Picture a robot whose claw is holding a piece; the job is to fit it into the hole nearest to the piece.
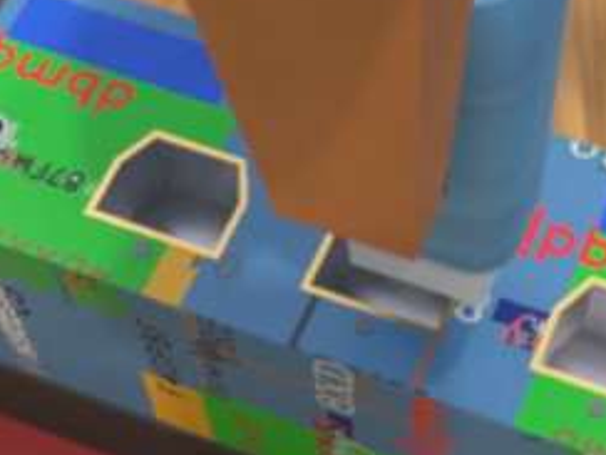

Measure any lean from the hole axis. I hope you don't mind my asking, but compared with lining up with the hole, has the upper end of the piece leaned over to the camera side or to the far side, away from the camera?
Camera side
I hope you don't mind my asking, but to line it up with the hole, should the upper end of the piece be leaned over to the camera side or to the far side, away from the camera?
Far side
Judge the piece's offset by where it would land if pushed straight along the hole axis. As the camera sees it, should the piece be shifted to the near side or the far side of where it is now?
the far side
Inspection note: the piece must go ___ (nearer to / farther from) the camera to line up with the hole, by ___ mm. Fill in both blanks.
Farther from, 2 mm
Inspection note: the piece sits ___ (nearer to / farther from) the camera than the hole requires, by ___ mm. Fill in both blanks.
Nearer to, 2 mm
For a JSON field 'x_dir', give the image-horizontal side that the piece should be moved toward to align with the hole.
left
